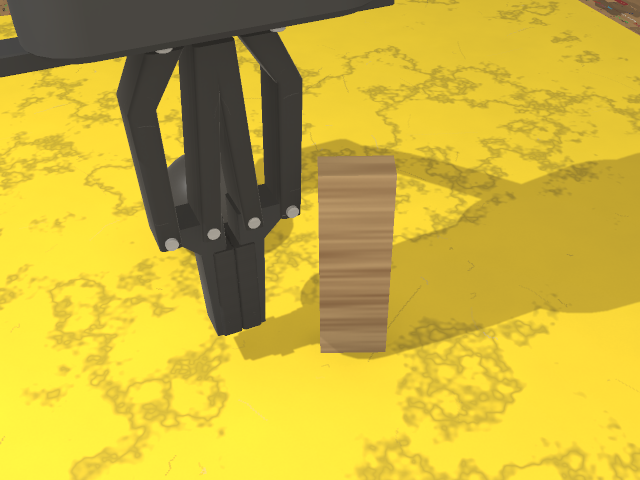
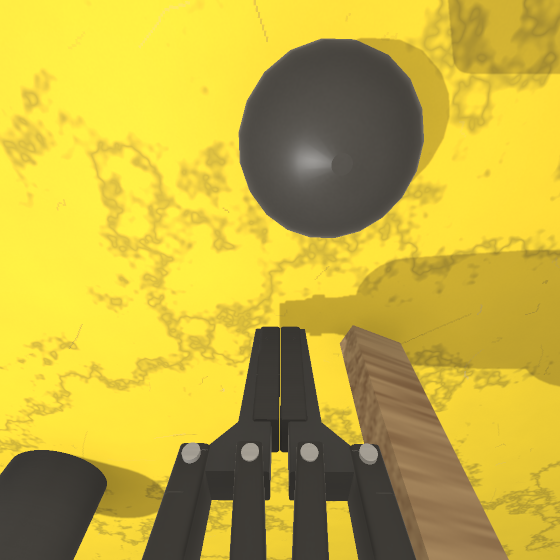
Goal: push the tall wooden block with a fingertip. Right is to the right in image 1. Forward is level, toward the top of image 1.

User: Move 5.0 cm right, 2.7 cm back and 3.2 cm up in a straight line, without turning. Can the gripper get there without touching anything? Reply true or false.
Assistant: false
